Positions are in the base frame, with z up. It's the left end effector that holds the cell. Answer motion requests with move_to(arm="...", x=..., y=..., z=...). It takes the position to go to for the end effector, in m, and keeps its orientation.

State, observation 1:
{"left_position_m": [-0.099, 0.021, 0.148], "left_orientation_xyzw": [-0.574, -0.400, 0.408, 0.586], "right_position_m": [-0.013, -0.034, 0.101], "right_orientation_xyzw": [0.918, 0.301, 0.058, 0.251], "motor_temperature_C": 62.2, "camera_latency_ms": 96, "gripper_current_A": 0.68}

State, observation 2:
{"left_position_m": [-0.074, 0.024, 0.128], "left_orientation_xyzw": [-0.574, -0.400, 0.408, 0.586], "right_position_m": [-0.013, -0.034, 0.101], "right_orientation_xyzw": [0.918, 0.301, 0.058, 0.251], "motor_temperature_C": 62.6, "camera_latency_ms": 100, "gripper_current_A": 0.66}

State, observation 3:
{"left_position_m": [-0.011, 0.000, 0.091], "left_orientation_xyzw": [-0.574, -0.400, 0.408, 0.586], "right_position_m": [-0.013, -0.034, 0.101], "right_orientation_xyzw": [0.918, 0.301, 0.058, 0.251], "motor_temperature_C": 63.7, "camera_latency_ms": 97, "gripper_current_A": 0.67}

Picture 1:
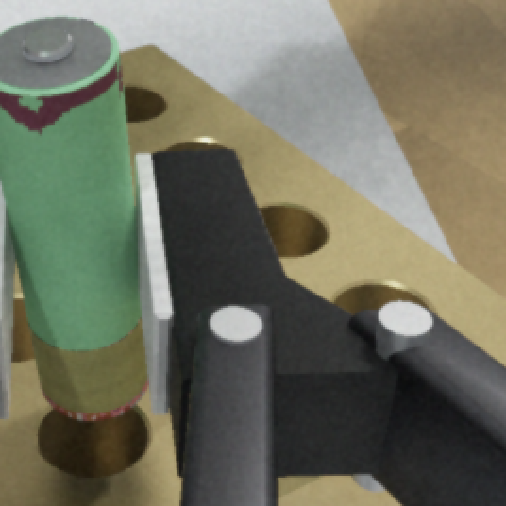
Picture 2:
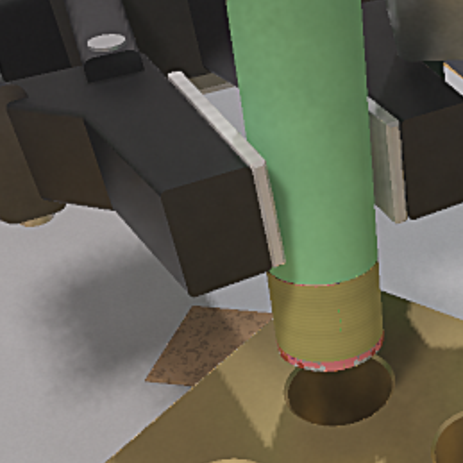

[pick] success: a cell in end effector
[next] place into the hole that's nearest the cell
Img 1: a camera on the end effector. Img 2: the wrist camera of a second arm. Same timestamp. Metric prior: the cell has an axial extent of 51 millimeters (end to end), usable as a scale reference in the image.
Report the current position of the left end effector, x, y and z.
[-0.011, 0.000, 0.091]

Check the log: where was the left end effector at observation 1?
[-0.099, 0.021, 0.148]

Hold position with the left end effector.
move_to(arm="left", x=-0.011, y=0.000, z=0.091)

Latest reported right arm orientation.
[0.918, 0.301, 0.058, 0.251]
